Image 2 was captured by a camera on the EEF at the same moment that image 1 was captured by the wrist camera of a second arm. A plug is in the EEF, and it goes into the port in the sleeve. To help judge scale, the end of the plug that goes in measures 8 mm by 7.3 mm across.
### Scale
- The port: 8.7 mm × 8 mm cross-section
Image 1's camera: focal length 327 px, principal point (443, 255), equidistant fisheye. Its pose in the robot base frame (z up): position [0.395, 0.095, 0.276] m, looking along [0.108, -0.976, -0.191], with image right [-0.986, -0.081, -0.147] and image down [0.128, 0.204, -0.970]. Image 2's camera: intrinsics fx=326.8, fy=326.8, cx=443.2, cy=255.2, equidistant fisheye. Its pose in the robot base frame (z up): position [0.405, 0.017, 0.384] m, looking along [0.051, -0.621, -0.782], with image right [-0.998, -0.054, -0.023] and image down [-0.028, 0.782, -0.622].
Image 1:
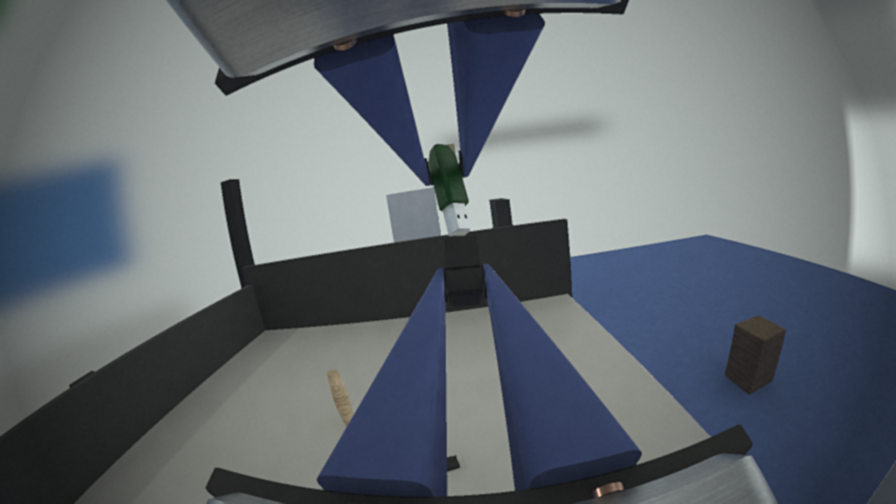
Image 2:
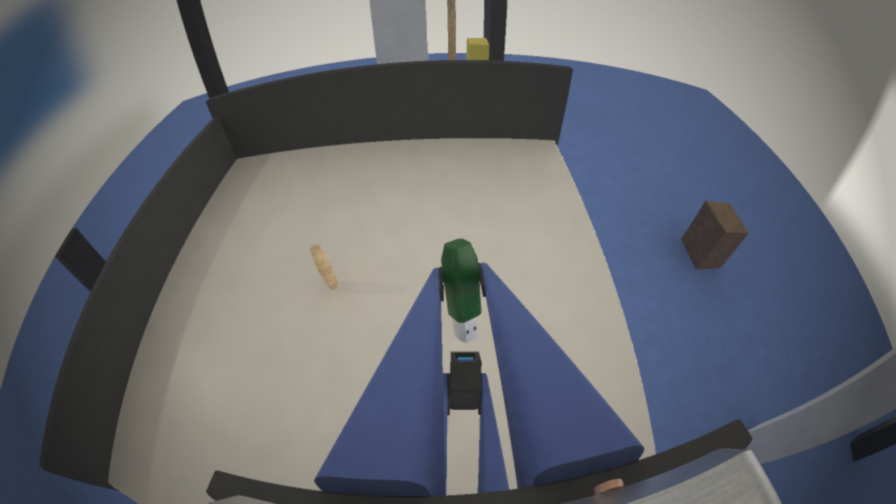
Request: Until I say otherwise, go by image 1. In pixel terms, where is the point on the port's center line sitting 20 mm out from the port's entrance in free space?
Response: (457, 208)
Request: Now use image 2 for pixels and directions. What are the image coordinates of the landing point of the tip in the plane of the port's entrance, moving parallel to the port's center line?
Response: (466, 354)
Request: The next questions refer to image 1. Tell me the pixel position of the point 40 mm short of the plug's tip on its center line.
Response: (440, 153)
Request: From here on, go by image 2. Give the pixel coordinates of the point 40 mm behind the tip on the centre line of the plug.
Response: (458, 249)
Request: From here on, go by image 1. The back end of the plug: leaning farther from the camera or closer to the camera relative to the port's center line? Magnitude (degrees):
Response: Closer, 19°
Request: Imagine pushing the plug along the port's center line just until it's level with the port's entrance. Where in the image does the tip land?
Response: (462, 249)
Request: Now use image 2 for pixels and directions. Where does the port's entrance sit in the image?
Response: (465, 356)
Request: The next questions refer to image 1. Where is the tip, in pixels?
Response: (460, 232)
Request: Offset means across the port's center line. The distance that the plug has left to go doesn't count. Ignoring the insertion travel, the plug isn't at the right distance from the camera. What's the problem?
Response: It's too far from the camera.
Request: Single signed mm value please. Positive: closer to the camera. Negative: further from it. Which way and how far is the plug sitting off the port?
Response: -2
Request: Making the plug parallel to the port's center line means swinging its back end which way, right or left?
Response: Right
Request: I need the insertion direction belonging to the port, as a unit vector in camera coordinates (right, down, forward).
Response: [0.05, 0.83, -0.56]
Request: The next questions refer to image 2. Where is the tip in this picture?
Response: (467, 336)
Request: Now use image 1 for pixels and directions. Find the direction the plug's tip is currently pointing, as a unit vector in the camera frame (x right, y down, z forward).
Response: [0.22, 0.94, -0.26]
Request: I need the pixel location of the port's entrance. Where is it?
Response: (461, 246)
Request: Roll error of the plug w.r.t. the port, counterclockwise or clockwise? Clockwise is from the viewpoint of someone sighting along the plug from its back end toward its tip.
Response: Counterclockwise
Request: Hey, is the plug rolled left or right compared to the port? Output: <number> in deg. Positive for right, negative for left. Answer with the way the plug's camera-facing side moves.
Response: 30
